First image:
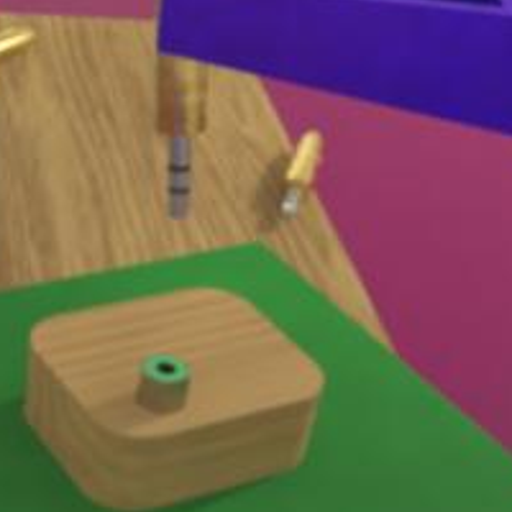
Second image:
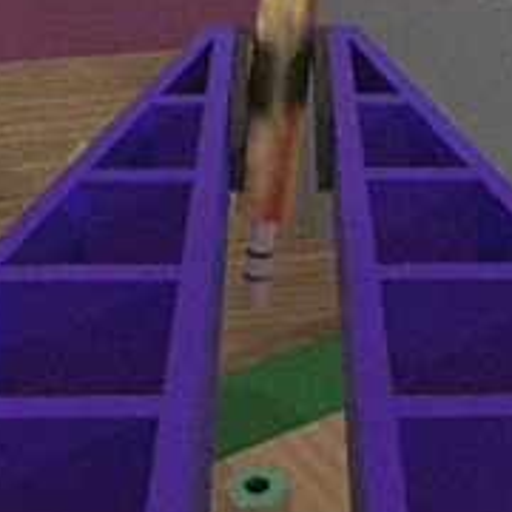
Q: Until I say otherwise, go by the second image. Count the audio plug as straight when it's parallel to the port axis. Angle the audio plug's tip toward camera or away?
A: away
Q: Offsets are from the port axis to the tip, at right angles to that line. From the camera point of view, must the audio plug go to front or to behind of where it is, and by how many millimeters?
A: To front, 2.1 mm
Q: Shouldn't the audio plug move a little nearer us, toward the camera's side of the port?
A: Yes
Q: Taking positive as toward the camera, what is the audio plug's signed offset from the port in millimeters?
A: -2.1 mm
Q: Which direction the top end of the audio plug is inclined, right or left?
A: It is inclined to the right.
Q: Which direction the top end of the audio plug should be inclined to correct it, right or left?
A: It should be inclined to the left.
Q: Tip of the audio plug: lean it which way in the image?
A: Right
